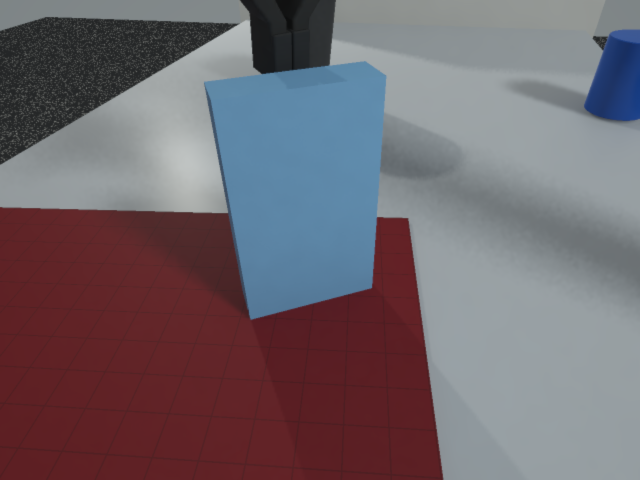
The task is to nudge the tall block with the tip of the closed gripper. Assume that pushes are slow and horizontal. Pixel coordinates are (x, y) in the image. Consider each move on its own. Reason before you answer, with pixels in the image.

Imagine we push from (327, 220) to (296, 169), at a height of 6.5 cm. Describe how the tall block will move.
Center of mass: (302, 202)
The push is 6.5 cm up, and the edge of the base is 1.0 cm past the center of mass.
Tipping takes table friction over about 0.2, and most tables have more.
Answer: It starts to tip over.

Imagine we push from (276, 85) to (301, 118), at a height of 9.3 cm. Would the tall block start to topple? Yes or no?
Center of mass: (302, 202)
The push is 9.3 cm up, and the edge of the base is 1.0 cm past the center of mass.
Tipping takes table friction over about 0.1, and most tables have more.
Answer: Yes
